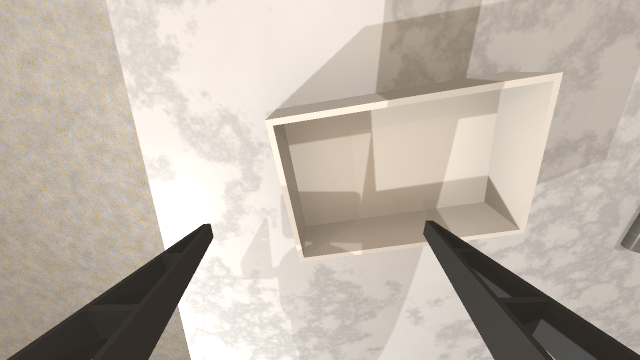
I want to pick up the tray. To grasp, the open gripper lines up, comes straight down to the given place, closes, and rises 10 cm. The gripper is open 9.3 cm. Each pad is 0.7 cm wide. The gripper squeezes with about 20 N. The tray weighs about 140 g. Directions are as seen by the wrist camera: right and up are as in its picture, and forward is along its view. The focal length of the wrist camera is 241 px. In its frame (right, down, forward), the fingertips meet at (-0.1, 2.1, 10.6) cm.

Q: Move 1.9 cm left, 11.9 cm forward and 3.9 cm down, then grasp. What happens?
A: The fingers miss it, and close on air.

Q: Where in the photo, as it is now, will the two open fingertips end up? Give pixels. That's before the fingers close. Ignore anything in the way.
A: (249, 245) and (348, 244)

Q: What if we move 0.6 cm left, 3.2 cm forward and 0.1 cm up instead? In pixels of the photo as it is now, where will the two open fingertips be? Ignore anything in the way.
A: (227, 217) and (389, 214)

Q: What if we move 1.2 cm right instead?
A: (239, 230) and (450, 227)
